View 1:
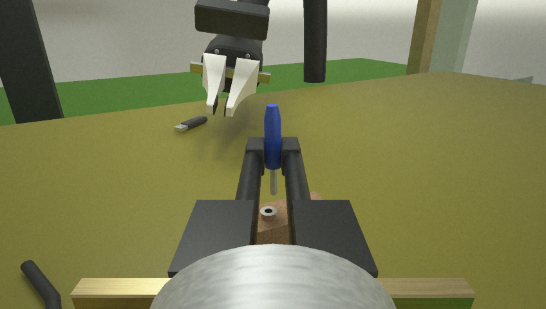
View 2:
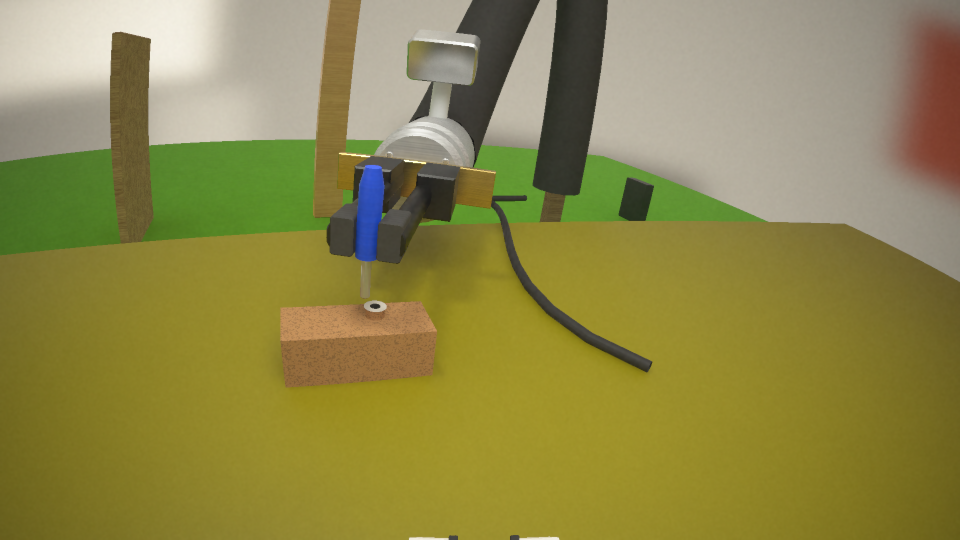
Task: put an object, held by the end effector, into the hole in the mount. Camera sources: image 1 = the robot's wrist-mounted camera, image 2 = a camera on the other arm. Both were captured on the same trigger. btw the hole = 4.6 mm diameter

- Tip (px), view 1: [273, 194]
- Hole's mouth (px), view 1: [268, 210]
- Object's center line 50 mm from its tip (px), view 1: [272, 111]
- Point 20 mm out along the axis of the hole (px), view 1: [268, 180]
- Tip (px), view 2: [364, 297]
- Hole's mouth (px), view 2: [375, 306]
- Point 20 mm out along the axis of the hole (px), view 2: [377, 262]
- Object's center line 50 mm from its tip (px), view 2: [372, 175]
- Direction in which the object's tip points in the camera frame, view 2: [-0.16, 0.90, 0.41]
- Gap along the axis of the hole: 7.2 mm
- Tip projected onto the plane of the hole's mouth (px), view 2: [364, 312]
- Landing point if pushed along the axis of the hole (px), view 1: [273, 204]

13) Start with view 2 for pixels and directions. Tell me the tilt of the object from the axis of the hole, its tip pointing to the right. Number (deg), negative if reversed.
-0.6

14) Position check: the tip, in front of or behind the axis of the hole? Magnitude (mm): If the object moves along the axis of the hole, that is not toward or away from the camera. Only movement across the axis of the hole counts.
In front, 5.6 mm

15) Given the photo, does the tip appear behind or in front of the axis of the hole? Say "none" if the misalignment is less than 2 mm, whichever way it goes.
In front

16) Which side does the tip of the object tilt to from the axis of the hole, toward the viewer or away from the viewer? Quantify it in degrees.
Away, 1.4°

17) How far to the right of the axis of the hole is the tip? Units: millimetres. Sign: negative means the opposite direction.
-4.5

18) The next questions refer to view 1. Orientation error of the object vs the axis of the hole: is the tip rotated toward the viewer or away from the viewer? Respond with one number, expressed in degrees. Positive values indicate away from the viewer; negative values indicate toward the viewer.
-1.2
